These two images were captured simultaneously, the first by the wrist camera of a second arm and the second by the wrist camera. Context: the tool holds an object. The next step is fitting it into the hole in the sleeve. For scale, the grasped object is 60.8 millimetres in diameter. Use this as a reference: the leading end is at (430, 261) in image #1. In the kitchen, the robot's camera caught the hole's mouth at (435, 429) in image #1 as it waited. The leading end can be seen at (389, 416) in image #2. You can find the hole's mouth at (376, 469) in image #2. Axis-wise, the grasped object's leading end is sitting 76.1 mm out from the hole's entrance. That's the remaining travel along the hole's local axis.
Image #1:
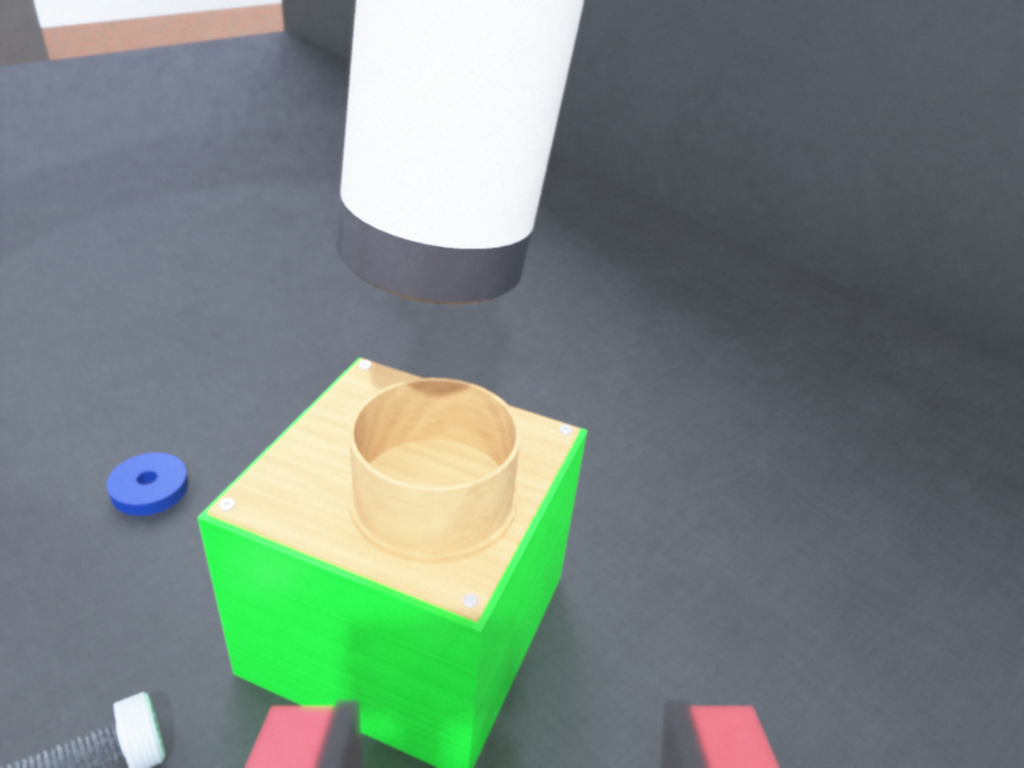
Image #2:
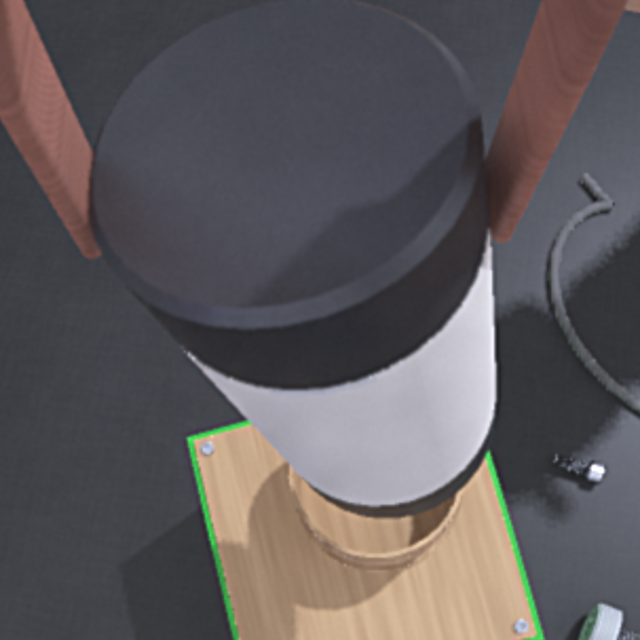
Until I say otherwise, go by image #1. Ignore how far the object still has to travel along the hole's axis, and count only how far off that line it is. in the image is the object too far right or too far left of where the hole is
too far left
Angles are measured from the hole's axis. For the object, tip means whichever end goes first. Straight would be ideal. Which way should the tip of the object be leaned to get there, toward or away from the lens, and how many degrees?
Away from the lens, 3.4°
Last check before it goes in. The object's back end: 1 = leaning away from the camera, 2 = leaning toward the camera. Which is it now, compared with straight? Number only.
1
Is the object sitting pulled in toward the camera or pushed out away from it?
Pulled in toward the camera, 4 mm.
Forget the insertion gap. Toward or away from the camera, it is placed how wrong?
Too much toward the camera
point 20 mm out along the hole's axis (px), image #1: (437, 389)
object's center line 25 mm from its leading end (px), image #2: (377, 385)
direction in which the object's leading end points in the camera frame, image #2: [0.24, 0.30, 0.92]
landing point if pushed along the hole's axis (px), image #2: (389, 469)
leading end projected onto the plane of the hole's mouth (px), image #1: (426, 435)
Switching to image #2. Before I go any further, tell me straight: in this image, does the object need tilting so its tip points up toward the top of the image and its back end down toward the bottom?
Yes
